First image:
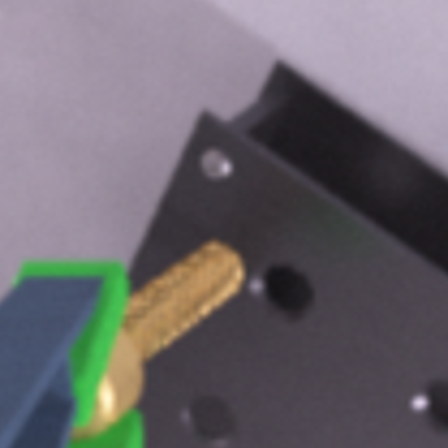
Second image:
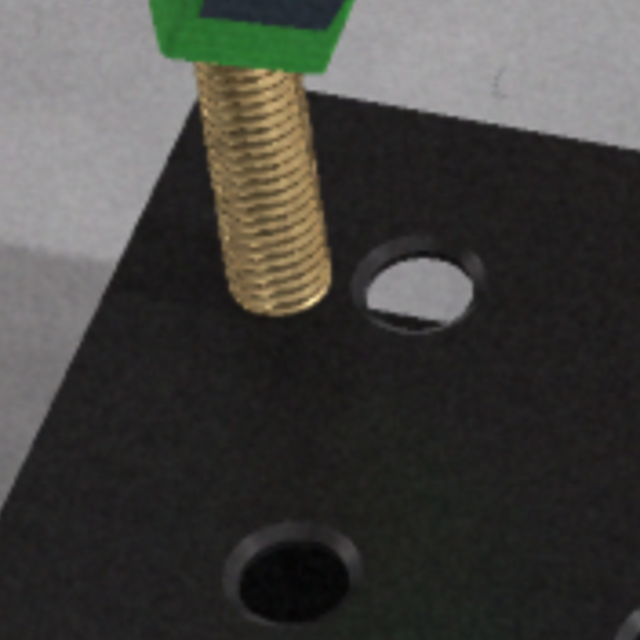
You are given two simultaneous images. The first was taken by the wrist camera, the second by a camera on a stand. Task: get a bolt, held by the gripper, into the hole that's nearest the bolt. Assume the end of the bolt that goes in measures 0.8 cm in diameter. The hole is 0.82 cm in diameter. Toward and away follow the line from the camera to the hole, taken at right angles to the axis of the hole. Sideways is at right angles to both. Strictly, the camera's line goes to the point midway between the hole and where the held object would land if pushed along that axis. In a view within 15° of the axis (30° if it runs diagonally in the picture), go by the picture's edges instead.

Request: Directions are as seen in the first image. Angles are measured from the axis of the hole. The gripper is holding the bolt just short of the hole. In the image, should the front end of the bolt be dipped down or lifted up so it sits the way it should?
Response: up
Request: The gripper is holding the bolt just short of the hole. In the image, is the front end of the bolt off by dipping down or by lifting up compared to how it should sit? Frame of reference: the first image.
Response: down
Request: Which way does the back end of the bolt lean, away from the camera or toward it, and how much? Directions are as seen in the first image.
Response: Toward the camera, 3 degrees.
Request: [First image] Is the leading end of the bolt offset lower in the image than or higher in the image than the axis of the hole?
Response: Higher
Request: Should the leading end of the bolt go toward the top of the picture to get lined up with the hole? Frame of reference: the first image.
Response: No
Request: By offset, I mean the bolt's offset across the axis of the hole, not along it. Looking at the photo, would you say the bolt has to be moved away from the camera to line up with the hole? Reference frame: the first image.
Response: No
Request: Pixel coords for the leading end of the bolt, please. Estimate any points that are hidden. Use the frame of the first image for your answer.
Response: (219, 268)
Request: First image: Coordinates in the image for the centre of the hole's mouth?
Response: (283, 291)
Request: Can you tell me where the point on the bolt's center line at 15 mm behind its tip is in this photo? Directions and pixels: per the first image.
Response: (169, 304)
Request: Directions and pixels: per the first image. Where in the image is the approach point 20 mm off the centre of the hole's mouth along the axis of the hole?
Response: (221, 354)
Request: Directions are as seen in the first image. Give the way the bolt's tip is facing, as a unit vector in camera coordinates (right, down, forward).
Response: [0.38, -0.40, 0.83]
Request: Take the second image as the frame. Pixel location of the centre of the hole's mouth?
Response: (418, 283)
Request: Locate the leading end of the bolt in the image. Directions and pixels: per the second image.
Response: (280, 283)
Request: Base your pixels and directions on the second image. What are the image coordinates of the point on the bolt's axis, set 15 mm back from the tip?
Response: (258, 138)
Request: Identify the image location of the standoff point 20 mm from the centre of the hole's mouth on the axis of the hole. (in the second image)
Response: (397, 102)
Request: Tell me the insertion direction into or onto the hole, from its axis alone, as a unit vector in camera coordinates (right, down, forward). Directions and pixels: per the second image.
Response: [-0.02, 0.67, 0.74]
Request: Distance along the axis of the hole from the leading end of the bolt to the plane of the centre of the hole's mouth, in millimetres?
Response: 0.4 mm
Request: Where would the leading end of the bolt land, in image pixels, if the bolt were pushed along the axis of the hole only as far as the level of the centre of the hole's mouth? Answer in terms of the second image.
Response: (281, 287)
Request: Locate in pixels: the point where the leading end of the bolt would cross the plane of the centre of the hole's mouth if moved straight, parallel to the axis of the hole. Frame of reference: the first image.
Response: (221, 266)
